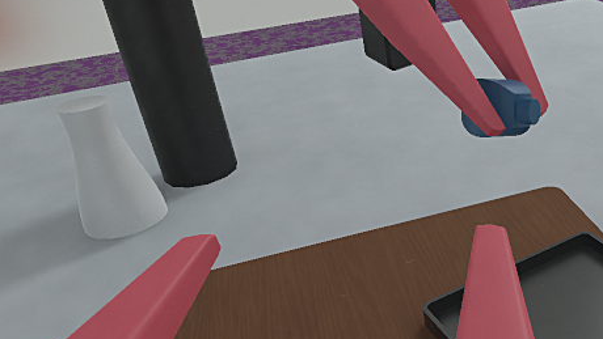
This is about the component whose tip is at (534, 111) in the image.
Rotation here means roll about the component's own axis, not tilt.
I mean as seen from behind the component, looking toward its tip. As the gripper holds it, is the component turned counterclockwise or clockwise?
Counterclockwise
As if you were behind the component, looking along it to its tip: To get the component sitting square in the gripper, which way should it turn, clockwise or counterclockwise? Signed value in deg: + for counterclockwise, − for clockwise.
-17
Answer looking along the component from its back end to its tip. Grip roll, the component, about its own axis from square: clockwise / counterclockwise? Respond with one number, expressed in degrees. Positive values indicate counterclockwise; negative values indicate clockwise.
17
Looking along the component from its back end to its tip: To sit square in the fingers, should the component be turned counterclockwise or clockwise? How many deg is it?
17° clockwise
